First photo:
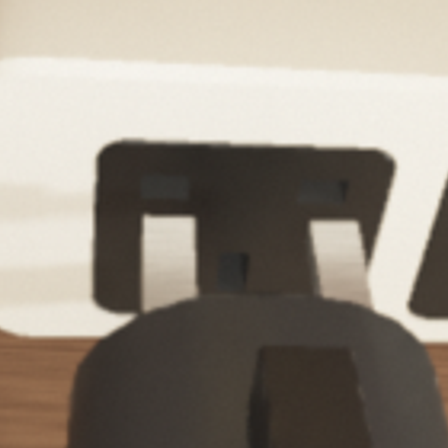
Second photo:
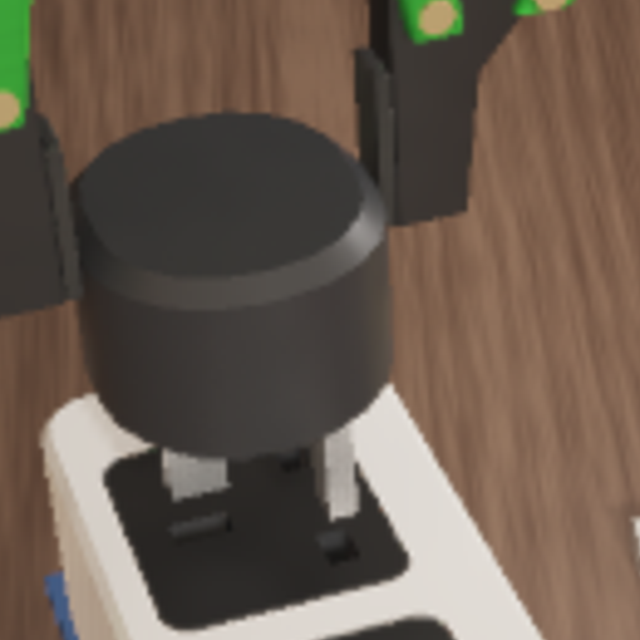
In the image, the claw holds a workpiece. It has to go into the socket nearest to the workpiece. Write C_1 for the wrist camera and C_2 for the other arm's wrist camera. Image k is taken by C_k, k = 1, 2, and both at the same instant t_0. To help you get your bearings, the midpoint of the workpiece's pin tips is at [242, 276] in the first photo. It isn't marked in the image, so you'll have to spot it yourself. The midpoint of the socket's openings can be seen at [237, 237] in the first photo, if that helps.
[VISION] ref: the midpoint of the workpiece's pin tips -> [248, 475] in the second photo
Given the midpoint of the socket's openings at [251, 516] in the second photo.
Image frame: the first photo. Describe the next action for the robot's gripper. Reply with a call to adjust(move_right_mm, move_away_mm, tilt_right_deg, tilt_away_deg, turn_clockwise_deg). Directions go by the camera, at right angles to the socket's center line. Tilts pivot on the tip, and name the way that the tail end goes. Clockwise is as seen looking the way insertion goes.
adjust(-0.1, 0.1, 0, 0, 0)
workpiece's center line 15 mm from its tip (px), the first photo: [250, 362]
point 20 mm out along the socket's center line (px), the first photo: [248, 347]
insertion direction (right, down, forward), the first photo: [-0.08, -0.67, 0.74]
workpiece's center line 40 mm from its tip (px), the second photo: [224, 234]
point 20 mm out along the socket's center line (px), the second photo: [240, 404]
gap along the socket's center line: 0.008 m
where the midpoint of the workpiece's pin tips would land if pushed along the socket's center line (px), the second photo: [252, 516]
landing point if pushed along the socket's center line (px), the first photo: [238, 237]
